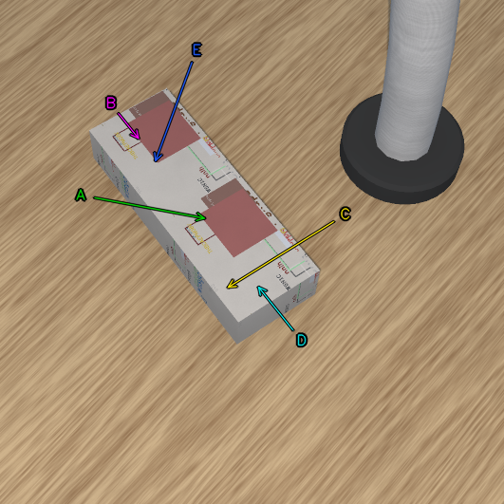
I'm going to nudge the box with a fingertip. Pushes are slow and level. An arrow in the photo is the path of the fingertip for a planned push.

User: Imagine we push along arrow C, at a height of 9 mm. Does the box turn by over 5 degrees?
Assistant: Yes.
